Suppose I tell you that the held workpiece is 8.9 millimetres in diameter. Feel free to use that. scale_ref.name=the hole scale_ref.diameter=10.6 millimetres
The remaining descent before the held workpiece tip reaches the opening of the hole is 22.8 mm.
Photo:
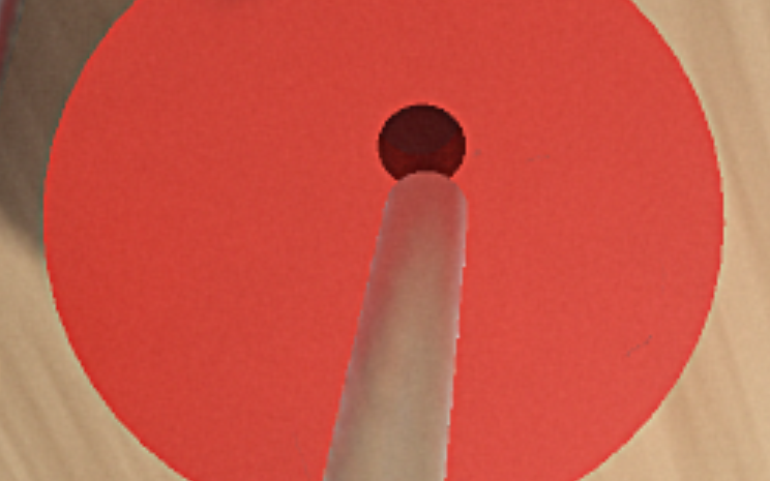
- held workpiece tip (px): [426, 210]
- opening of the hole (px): [421, 146]
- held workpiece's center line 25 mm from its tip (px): [412, 295]
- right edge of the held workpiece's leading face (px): [467, 212]
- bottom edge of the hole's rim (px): [421, 187]
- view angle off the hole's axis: 13 deg
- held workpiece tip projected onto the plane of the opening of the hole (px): [420, 160]

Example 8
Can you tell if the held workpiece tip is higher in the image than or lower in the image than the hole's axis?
lower

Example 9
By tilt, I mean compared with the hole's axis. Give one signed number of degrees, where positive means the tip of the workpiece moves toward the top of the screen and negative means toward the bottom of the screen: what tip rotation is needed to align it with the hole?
-3

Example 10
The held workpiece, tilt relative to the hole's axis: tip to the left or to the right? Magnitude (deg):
right, 4 deg
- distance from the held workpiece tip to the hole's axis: 2 mm
